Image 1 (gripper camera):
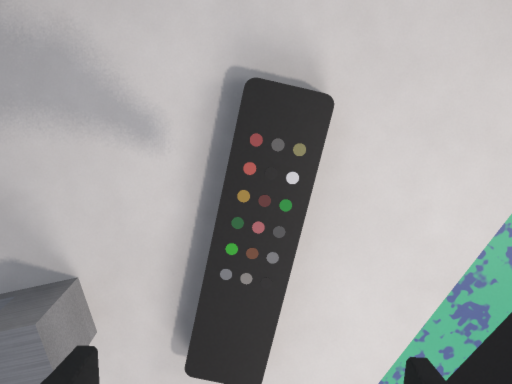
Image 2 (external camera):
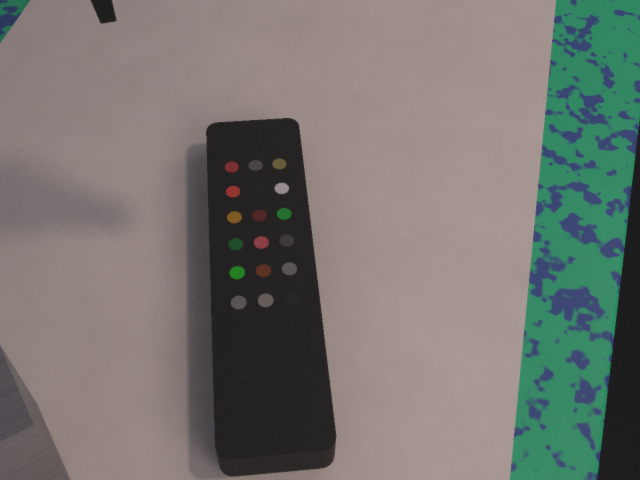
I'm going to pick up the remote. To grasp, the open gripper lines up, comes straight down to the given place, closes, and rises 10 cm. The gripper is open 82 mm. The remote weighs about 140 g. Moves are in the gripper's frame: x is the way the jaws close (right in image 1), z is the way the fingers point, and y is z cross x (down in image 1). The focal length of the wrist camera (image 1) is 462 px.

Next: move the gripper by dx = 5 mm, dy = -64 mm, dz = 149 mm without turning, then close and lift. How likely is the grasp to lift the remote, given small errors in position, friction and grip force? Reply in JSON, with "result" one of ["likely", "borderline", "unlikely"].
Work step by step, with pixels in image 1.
Open fingertips: (194, 99) and (343, 104)
Their height above the table: 10 mm
Way in: clear.
The fingers overlap it by 10 mm from their tips.
Width at the pads: 49 mm
Once gripped, the pads press on it head-on.
Weight: about 140 g
Center of mass: (254, 241), 82 mm horizontally from the middle of where it's gripped
The pads can hold that.
Answer: {"result": "likely"}

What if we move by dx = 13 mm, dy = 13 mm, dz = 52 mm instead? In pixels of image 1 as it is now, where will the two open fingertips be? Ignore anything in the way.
(181, 316) and (394, 324)

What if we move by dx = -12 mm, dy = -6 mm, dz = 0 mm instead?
(53, 345) and (361, 356)
